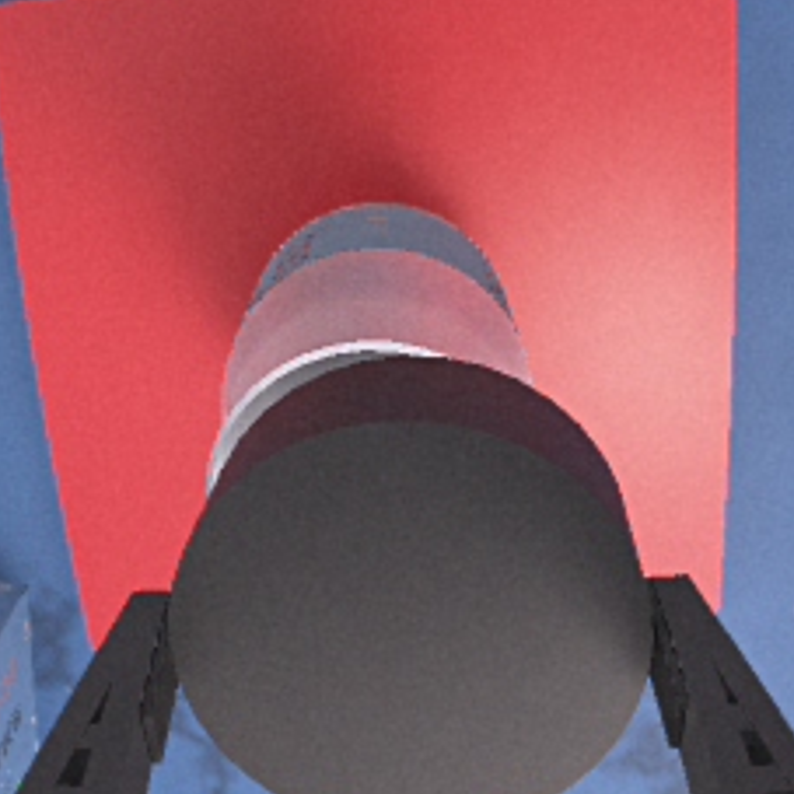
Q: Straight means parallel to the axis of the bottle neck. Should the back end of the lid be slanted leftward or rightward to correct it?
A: It should be slanted rightward.
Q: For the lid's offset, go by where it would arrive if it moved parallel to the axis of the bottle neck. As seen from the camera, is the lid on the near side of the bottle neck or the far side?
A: near
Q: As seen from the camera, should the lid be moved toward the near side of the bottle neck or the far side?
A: far
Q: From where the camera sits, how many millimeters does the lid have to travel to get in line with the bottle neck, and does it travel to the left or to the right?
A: 5 mm, to the left
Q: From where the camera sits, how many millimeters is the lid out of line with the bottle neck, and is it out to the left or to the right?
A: 5 mm, to the right
